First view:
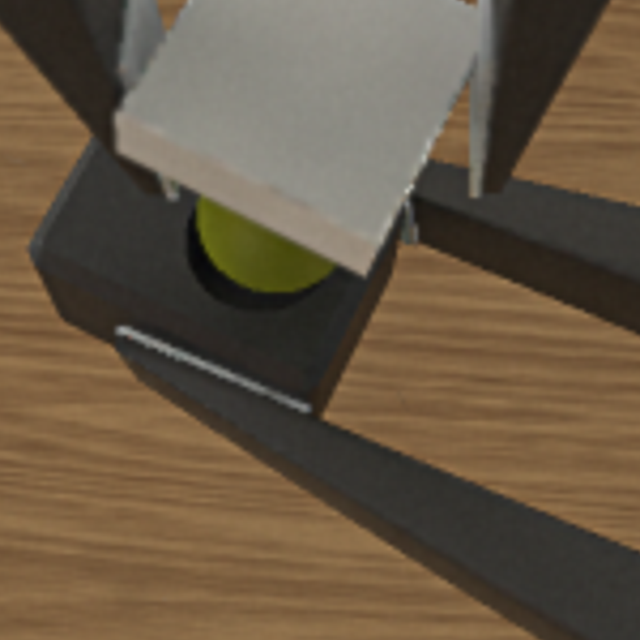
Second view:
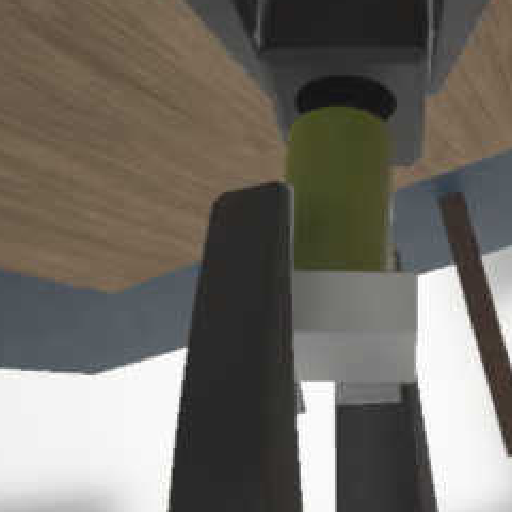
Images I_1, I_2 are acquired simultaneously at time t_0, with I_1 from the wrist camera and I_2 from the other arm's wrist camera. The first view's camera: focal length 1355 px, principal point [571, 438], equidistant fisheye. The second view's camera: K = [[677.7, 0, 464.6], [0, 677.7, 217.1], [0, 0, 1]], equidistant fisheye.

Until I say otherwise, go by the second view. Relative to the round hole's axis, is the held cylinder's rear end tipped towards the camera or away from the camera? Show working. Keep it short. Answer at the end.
If it were straight, the held cylinder would be seen about 59° from end-on
It's seen about 54° from end-on
Its rear end leans 59 - 54 = 5° towards the camera, so its leading end points away from the camera
=> towards
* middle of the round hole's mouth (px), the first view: [260, 239]
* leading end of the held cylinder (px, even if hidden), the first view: [275, 221]
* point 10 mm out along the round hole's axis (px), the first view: [259, 210]
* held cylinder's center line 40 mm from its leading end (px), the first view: [308, 82]
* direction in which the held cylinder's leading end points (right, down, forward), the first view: [-0.29, 0.20, 0.94]
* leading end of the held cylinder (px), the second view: [341, 133]
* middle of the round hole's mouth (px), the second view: [345, 104]
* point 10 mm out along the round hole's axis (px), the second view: [343, 147]
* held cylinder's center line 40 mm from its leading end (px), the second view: [330, 332]
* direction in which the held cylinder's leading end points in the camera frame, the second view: [-0.04, -0.88, 0.48]
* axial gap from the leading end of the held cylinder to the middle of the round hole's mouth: 8.0 mm
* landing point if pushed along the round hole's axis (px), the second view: [343, 98]
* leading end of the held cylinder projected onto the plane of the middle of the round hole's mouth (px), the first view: [275, 243]
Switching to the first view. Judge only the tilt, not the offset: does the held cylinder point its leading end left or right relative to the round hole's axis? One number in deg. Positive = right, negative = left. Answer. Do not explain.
-5
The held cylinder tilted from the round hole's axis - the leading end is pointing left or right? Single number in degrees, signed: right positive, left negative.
-5
